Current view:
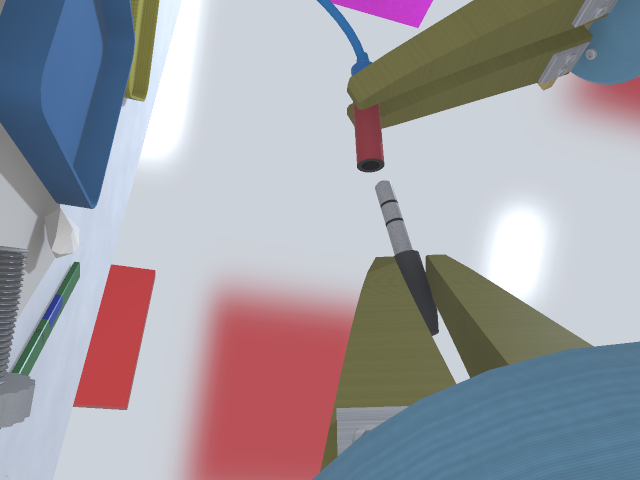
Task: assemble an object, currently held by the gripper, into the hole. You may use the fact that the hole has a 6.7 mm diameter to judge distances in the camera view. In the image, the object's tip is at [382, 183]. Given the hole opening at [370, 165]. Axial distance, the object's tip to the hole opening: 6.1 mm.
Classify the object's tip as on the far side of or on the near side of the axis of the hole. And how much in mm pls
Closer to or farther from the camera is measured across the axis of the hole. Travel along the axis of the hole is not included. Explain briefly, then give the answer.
Tip at [382, 183], hole at [370, 165]
Gap along the axis ≈ 6.1 mm
Pushed straight in, it lands at [381, 169]
Its miss has a component of 4.5 px to the far side
Scale that way ≈ 1.34 px/mm
Offset = 4.5 / 1.34 = 3.4 mm
So: 3.4 mm to the far side
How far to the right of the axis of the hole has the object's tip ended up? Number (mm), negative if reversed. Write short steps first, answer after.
Tip at [382, 183], hole at [370, 165]
Gap along the axis ≈ 6.1 mm
Pushed straight in, it lands at [381, 169]
Its miss has a component of 10.4 px right
Scale that way ≈ 2.74 px/mm
Offset = 10.4 / 2.74 = 3.8 mm
So: 3.8
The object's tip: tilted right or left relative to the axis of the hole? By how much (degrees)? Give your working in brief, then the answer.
Tip at [382, 183]
50 mm back along its center line: [422, 312]
If it were straight, that would be at [394, 319]
The difference has a component of 28.2 px right
At about 3.14 px/mm, that's 28.2 / 3.14 = 9.0 mm
Its rear end leans asin(9.0 / 50) = 10° that way, so its tip points left
So: 10° left
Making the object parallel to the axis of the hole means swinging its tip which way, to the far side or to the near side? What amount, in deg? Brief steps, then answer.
If it were straight, the object would be seen about 63° from end-on
It's seen about 59° from end-on
Its rear end leans 63 - 59 = 4° to the near side, so its tip points to the far side
So: 4° to the near side
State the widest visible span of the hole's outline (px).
18
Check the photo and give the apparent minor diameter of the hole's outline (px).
9
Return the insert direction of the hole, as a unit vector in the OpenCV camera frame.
[-0.03, -0.94, 0.35]
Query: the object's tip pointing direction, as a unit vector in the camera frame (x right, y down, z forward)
[-0.19, -0.87, 0.45]
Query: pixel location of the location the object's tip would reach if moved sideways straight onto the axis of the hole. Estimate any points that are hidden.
[371, 180]
